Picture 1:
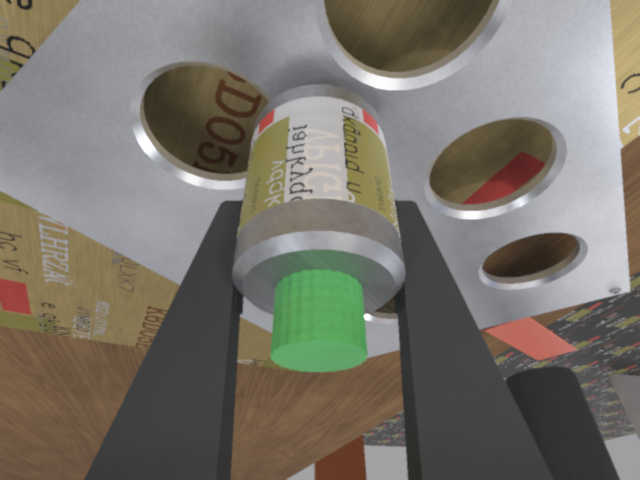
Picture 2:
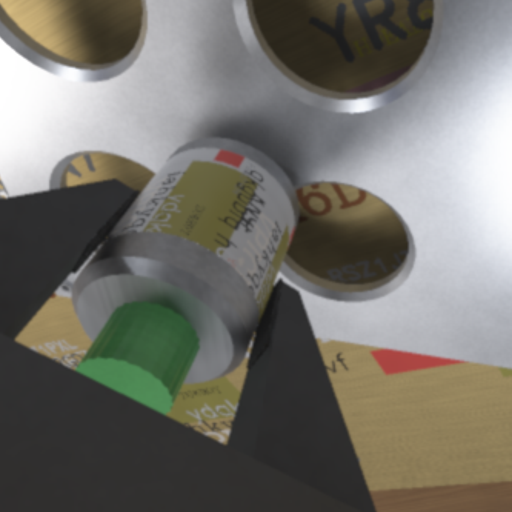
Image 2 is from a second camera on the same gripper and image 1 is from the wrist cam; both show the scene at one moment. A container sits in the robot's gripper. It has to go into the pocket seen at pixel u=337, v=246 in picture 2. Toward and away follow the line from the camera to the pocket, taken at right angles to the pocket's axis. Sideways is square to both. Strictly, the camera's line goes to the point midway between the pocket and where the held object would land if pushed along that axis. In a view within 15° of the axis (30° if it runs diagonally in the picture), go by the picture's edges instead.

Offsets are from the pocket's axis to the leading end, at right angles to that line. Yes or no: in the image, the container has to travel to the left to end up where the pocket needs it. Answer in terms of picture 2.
No

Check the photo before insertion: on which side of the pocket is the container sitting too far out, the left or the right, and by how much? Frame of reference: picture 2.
The left, 27 mm

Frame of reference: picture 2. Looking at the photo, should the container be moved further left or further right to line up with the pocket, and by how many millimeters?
Further right, 27 mm

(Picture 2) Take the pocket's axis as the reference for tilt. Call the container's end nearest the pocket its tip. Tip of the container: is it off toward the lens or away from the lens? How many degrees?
Away from the lens, 2°

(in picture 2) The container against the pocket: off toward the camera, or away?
toward the camera
